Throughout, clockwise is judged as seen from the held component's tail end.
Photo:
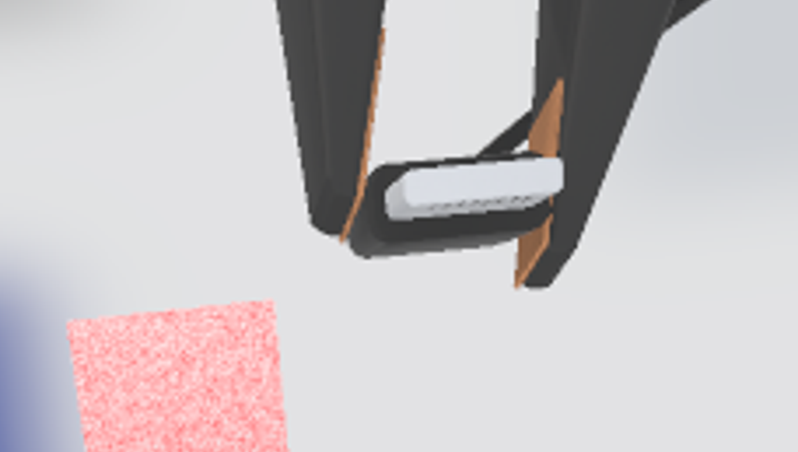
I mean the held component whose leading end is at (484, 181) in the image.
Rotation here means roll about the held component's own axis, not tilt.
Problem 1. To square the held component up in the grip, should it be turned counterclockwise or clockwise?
counterclockwise

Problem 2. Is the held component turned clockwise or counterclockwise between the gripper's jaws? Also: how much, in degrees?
clockwise, 18°
